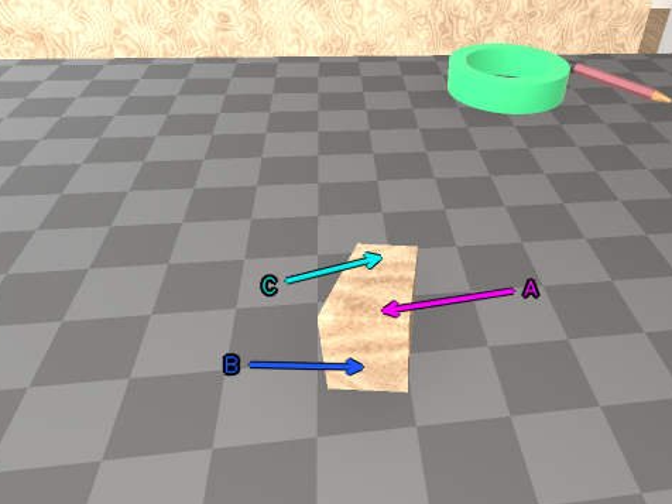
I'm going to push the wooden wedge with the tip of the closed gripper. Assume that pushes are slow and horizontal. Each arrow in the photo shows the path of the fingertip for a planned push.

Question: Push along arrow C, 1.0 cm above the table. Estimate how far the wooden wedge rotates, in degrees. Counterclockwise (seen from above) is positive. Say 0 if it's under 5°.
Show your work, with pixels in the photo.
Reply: The push goes from [287, 280] to [378, 257].
In the photo, it goes mostly right.
The center of mass is at [375, 309]. Projected to the push's height, it's at [375, 315].
The push's line passes above the center of mass.
Pushing right, above the center of mass, turns it clockwise.
Answer: -24
